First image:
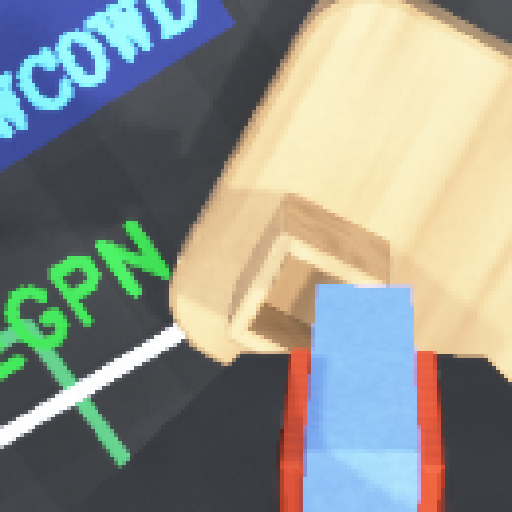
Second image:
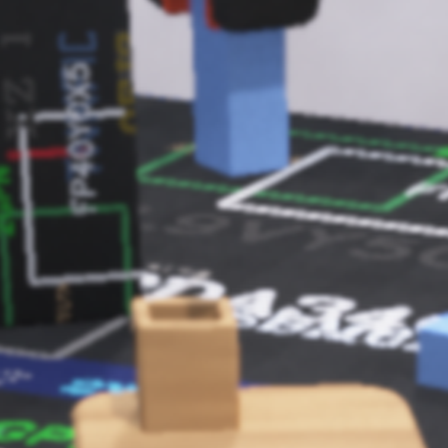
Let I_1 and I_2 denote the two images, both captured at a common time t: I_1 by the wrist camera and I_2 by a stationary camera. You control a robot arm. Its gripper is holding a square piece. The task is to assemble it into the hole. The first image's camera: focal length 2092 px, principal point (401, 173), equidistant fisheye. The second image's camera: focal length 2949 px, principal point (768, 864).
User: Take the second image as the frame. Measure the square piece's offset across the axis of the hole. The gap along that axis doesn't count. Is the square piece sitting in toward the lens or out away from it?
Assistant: in
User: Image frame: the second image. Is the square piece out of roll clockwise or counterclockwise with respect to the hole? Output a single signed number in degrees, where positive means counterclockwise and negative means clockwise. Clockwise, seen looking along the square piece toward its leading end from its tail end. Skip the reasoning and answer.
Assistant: 27.5
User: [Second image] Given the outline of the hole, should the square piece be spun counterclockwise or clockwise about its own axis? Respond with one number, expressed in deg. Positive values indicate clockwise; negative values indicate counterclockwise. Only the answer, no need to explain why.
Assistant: 27.5
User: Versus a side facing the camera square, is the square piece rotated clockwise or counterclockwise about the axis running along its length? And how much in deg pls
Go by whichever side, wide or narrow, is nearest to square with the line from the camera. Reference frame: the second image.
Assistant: counterclockwise, 31.6°
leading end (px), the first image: (363, 328)
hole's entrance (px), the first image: (308, 314)
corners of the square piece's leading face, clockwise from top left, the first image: (317, 283), (411, 285), (409, 372), (316, 371)
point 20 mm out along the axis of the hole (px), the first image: (301, 392)
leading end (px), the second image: (242, 164)
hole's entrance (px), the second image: (184, 310)
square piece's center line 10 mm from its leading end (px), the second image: (240, 84)
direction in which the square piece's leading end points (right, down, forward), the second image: [-0.05, 0.89, 0.44]
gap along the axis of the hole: 1.93 cm
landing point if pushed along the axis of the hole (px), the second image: (246, 314)
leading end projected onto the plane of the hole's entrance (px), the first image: (364, 258)
